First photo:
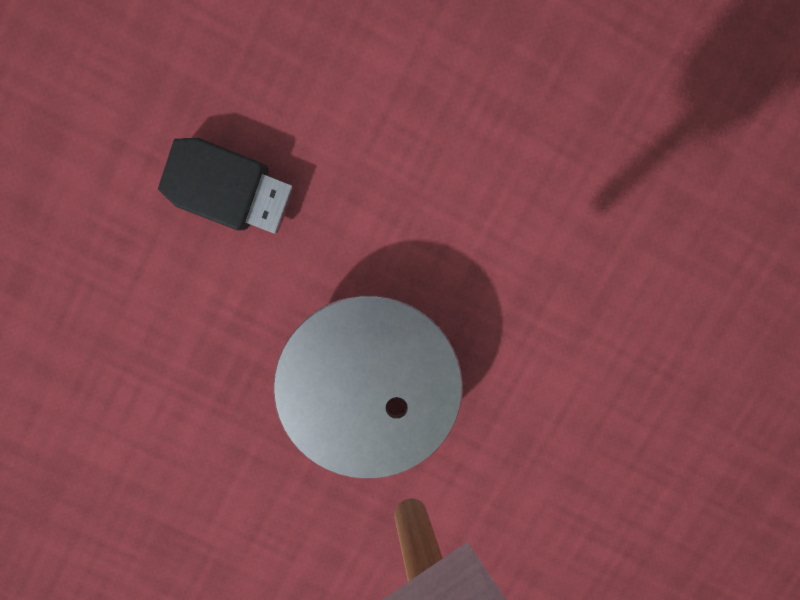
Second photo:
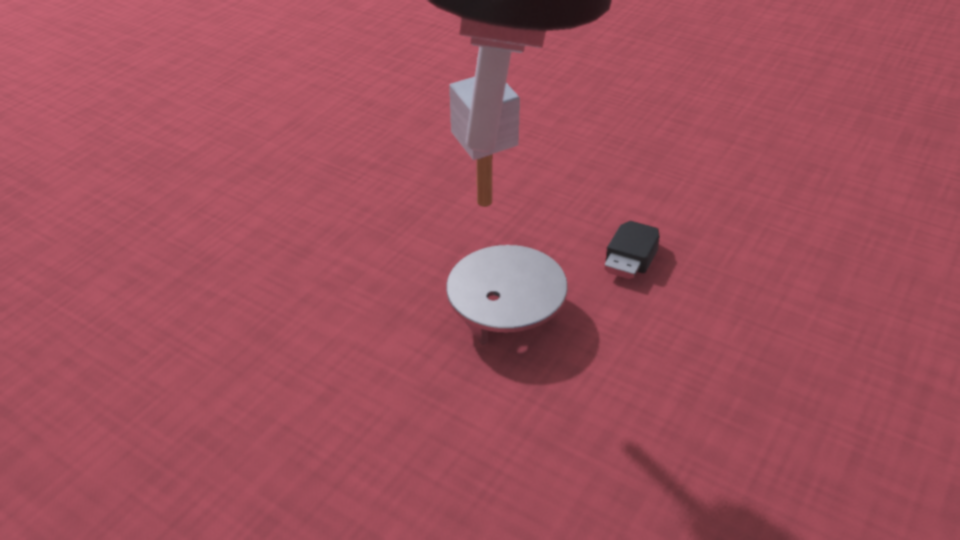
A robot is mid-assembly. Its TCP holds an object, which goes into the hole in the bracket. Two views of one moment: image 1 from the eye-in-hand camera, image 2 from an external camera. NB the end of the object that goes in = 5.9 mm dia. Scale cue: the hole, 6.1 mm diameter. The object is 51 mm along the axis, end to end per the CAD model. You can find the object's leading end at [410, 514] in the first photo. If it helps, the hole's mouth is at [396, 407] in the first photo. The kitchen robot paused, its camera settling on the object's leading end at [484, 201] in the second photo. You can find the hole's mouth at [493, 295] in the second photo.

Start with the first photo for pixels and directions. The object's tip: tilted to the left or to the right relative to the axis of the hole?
left

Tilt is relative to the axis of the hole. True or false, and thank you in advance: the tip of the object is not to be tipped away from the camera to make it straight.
True

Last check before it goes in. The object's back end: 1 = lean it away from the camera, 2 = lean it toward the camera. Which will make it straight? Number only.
1

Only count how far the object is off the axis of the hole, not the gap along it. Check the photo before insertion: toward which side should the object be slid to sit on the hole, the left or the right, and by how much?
The left, 1.0 mm

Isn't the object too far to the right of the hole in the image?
Yes

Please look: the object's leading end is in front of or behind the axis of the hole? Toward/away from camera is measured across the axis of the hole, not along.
behind
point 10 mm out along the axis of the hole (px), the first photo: [397, 421]
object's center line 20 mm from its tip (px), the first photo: [430, 584]
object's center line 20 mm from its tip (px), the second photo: [484, 160]
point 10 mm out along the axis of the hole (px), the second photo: [492, 278]
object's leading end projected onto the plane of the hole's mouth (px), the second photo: [488, 297]
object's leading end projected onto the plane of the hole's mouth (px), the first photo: [401, 414]

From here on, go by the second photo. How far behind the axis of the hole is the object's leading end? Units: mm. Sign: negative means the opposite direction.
-1.0

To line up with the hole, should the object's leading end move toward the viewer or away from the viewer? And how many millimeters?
away, 1.0 mm
